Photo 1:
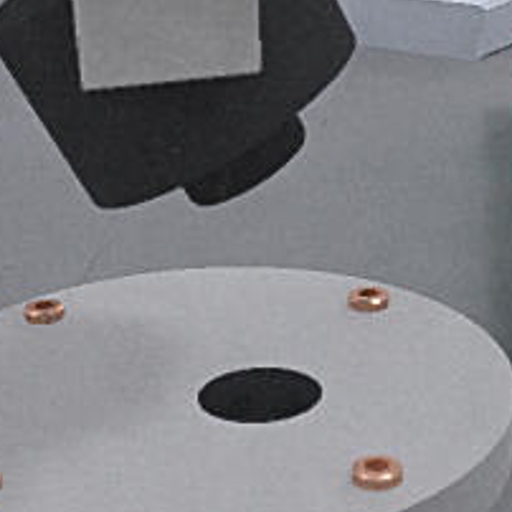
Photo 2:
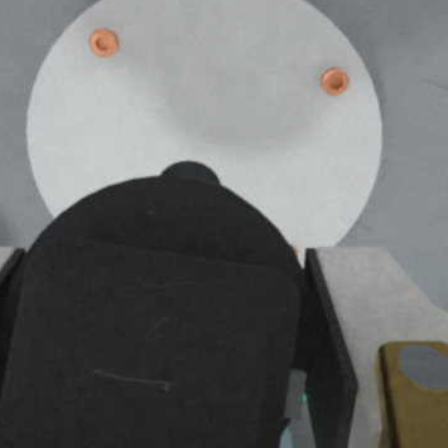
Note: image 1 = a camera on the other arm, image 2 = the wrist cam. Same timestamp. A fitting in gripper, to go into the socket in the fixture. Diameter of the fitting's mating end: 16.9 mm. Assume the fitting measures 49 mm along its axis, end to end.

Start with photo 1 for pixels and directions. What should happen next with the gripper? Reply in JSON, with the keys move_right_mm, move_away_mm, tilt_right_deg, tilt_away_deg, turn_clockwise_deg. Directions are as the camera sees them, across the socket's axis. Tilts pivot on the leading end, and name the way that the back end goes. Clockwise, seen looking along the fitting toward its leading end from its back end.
{"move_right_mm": -0.2, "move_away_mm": 0.0, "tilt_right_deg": 27, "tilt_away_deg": 0, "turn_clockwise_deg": 0}
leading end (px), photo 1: [249, 168]
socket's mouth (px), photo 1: [259, 394]
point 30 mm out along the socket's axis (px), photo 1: [248, 182]
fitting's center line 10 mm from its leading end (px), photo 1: [209, 100]
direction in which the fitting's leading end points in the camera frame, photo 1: [0.52, 0.72, 0.46]
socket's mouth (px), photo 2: [188, 190]
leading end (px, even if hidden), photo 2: [177, 270]
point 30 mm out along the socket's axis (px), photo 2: [177, 264]
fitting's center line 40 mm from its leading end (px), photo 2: [152, 363]
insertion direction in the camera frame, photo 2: [0.00, -0.38, 0.92]
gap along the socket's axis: 32 mm
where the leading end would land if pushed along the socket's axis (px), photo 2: [188, 190]
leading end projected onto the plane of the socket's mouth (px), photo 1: [260, 394]
